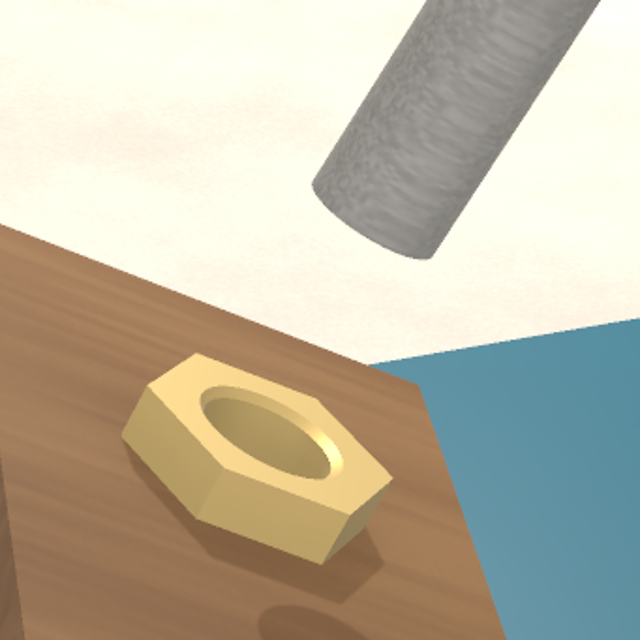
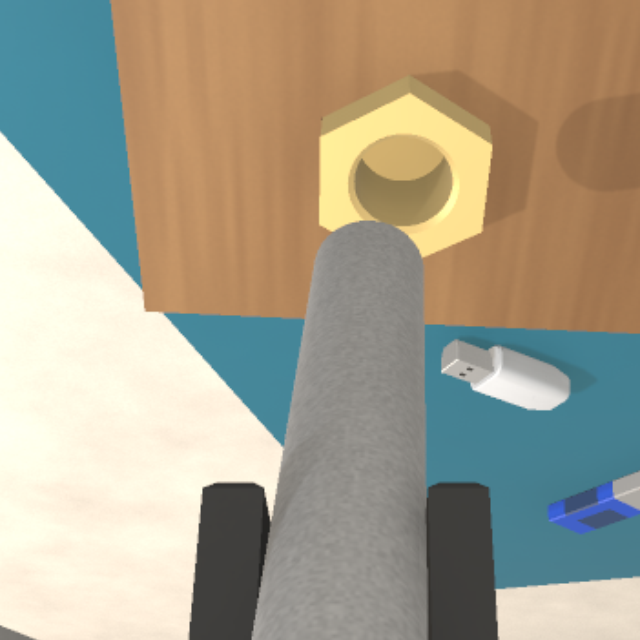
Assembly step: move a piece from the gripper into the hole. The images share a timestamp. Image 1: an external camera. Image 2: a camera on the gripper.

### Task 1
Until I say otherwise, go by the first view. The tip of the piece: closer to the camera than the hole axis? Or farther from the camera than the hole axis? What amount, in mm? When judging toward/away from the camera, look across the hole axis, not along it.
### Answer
4.6 mm farther
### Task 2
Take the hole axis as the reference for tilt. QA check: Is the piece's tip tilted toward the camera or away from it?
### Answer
The tip is tilted 3° toward the camera.
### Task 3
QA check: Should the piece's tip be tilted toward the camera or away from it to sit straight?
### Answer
The tip should be tilted 3° away from the camera.
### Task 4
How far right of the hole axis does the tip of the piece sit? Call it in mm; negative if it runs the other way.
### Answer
-1.6
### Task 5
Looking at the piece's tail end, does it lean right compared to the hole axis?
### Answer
Yes
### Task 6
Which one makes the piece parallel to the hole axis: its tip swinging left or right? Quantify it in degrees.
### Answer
4° right
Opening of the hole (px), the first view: (271, 432)
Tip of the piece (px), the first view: (372, 218)
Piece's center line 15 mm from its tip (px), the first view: (450, 98)
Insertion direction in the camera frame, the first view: [-0.40, 0.77, 0.49]
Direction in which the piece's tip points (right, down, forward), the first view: [-0.47, 0.76, 0.45]
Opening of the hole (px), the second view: (403, 185)
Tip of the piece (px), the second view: (368, 270)
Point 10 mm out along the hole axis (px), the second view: (404, 218)
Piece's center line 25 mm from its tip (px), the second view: (361, 371)
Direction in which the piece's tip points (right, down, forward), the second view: [0.03, -0.58, 0.81]
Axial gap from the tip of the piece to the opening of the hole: 24.7 mm
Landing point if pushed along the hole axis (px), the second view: (371, 184)
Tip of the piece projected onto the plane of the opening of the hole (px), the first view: (266, 410)
